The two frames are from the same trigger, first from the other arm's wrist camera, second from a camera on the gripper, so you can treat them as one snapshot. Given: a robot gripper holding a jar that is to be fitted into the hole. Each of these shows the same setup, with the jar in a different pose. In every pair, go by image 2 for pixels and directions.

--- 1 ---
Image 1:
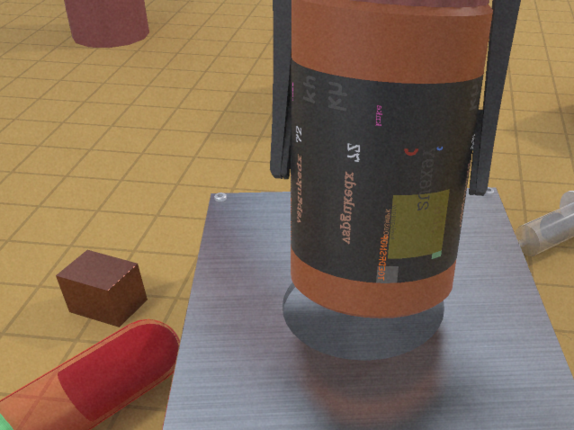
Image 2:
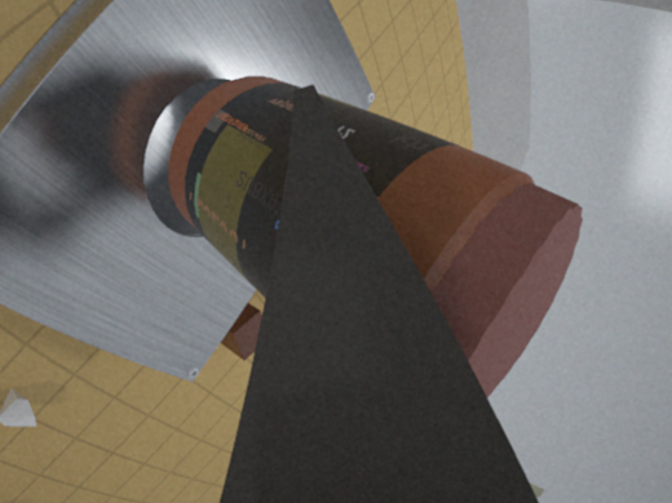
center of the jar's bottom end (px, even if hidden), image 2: [243, 157]
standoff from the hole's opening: 15 mm

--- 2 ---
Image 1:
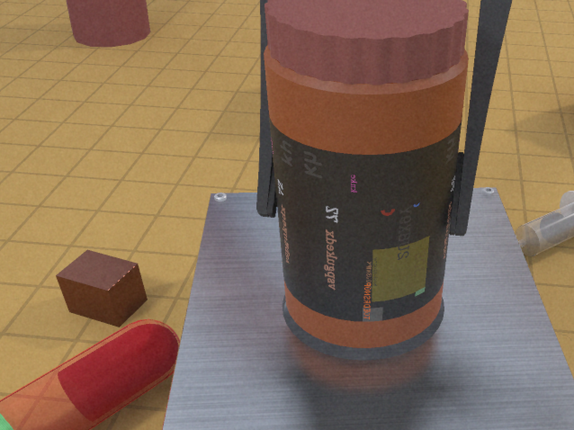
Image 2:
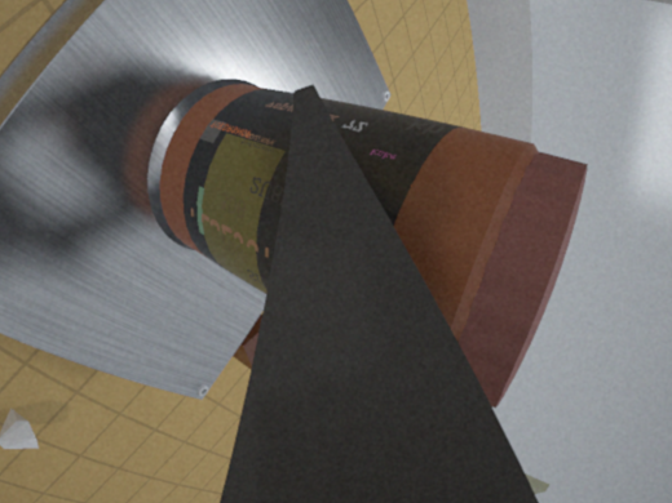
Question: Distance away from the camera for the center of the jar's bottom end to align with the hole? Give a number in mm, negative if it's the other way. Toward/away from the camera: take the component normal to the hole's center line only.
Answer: 0
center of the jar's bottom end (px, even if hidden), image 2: [230, 169]
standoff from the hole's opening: 3 mm
